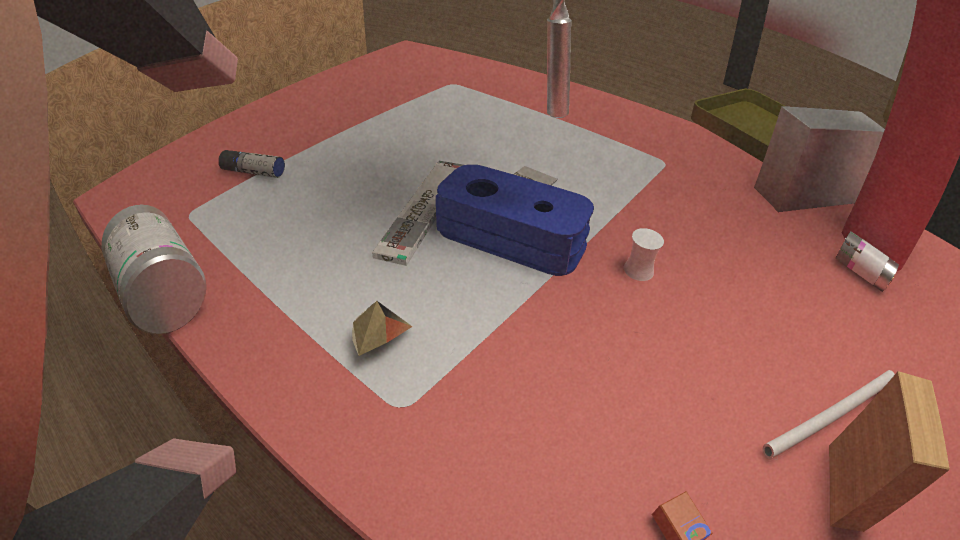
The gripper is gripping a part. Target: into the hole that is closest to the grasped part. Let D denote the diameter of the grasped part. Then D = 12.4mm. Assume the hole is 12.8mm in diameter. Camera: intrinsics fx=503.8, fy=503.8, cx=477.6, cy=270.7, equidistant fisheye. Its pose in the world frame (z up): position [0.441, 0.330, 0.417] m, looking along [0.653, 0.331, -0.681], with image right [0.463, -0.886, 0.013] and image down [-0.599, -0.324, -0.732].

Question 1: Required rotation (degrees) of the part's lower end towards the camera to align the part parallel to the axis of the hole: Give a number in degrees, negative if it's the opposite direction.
2.5
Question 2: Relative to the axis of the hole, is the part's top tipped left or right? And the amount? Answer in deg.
left, 4.1 degrees
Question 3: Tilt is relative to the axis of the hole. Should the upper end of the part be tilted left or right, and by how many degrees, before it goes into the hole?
Right, 4.1 degrees
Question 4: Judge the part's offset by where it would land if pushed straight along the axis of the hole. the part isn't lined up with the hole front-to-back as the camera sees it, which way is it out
forward, toward the camera
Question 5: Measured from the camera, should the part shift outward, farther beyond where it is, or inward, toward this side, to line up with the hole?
Outward
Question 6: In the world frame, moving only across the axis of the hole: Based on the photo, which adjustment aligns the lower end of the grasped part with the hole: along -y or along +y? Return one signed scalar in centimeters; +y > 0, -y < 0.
0.33
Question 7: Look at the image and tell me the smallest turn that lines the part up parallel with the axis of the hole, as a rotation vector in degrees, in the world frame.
[3, 4, 0]
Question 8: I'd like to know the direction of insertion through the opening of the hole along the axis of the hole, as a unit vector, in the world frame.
[0.00, 0.00, -1.00]
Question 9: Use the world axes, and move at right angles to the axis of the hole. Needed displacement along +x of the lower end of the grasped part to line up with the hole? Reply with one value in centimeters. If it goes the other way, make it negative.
0.21
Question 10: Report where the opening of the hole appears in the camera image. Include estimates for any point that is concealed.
[543, 206]
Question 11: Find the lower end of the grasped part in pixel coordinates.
[557, 114]
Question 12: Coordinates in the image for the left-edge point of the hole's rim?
[533, 205]
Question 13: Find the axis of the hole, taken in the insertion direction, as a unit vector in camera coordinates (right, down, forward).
[-0.01, 0.73, 0.68]
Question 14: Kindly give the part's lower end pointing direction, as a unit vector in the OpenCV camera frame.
[0.06, 0.71, 0.70]
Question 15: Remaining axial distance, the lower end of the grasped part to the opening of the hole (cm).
6.64 cm
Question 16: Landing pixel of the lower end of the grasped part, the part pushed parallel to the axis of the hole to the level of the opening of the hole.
[547, 209]
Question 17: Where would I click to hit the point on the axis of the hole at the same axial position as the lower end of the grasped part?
[553, 111]
